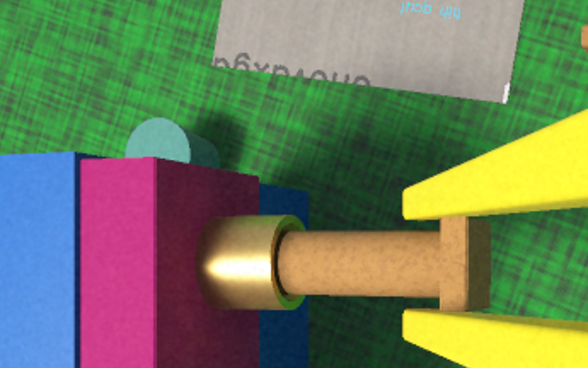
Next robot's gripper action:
It's lined up and straight, so slide it straight in.
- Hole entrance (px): [291, 262]
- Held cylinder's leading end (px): [292, 262]
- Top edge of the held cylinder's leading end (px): [292, 230]
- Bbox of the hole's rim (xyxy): [276, 230, 305, 294]
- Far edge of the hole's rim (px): [305, 262]
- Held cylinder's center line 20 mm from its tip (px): [392, 263]

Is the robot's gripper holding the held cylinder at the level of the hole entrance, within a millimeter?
Yes
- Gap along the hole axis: 0.2 mm
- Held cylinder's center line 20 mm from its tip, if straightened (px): [392, 262]
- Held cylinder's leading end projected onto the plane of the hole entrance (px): [291, 262]
